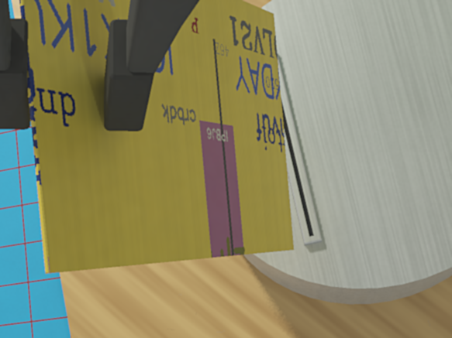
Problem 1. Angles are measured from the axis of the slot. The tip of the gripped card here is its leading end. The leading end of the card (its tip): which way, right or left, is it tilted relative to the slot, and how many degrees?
Right, 23°

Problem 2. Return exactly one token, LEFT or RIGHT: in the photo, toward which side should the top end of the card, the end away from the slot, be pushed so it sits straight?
RIGHT

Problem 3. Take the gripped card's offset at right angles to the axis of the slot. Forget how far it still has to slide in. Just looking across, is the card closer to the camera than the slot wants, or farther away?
closer

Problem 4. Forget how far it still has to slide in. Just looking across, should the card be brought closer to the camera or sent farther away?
farther away

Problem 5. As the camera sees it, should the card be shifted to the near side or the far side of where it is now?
the far side

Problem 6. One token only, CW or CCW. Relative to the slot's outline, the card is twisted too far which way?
CW

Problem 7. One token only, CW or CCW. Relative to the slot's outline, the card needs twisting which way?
CCW

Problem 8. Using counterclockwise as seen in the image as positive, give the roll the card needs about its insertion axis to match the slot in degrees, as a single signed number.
10

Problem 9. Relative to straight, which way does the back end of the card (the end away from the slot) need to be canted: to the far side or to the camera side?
Far side

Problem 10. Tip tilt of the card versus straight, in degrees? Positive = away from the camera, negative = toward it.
+8°

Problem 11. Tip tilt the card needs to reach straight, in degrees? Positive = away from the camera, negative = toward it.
-8°
